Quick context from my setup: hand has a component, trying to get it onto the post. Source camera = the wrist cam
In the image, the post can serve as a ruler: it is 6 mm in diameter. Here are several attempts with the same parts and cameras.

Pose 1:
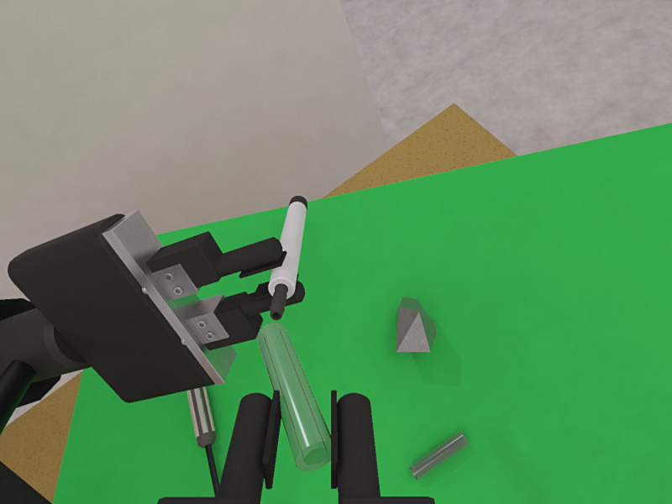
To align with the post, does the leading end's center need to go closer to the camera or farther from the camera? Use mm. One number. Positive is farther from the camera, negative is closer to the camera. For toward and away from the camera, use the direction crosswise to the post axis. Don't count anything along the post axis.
-0.1
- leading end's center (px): [272, 334]
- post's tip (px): [276, 315]
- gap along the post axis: 11.0 mm

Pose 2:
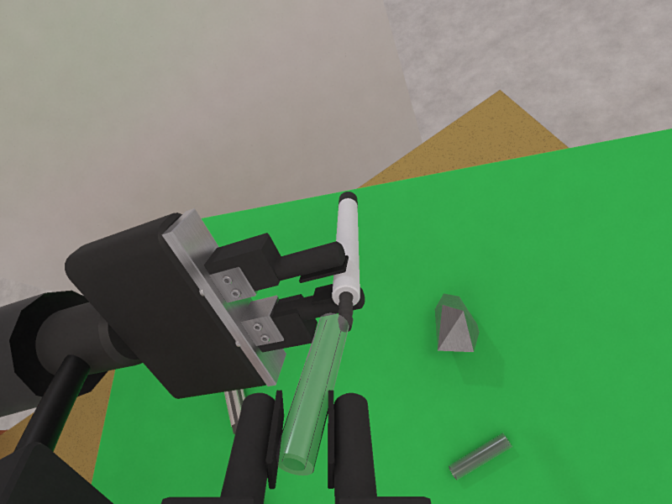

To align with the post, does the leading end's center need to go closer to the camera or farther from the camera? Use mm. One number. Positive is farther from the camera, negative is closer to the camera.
+3.9
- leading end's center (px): [334, 323]
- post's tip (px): [345, 327]
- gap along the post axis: 2.5 mm

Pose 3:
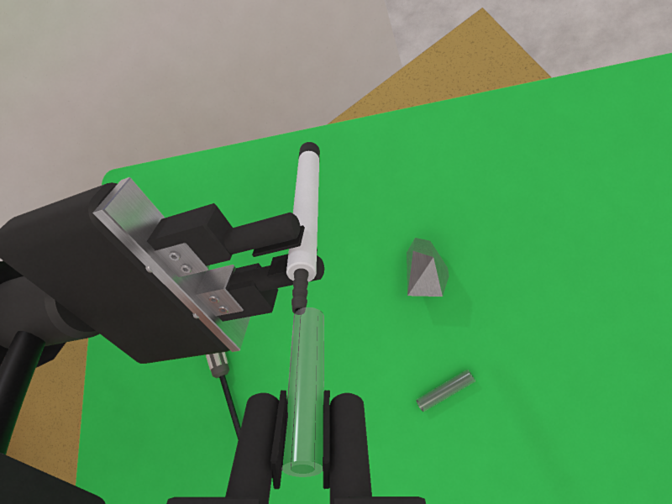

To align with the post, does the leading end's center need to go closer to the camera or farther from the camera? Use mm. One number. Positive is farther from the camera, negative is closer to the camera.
-2.9
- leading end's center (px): [309, 316]
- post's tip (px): [298, 310]
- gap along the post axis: 0.1 mm

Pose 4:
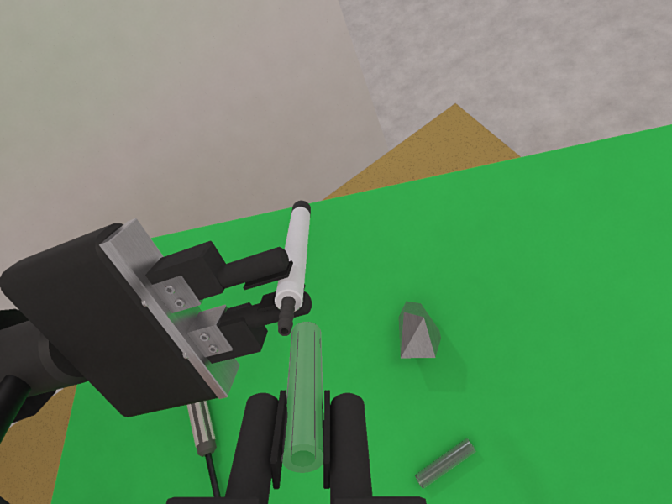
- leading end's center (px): [306, 333]
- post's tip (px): [284, 331]
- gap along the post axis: 0.4 mm

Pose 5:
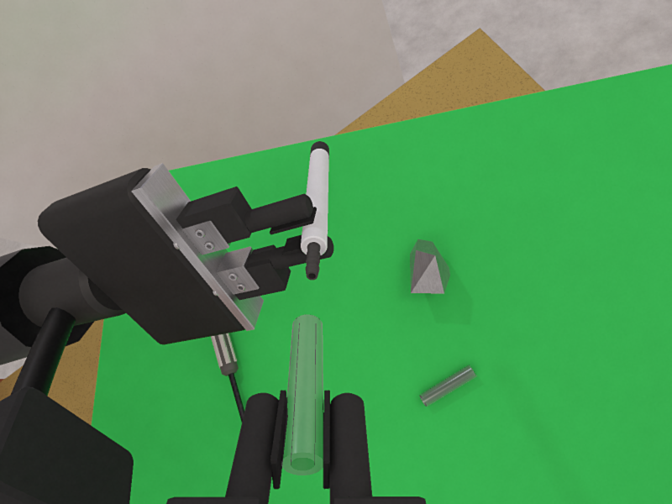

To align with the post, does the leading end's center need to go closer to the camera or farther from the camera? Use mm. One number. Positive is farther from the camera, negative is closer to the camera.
-5.9
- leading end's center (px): [307, 325]
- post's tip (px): [312, 275]
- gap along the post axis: 20.8 mm

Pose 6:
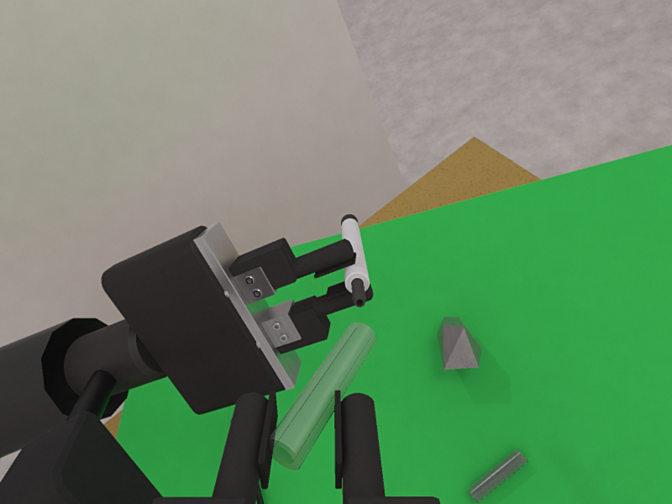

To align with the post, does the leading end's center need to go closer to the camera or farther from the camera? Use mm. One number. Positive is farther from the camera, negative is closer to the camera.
+1.4
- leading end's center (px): [362, 334]
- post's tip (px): [359, 302]
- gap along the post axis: 26.7 mm
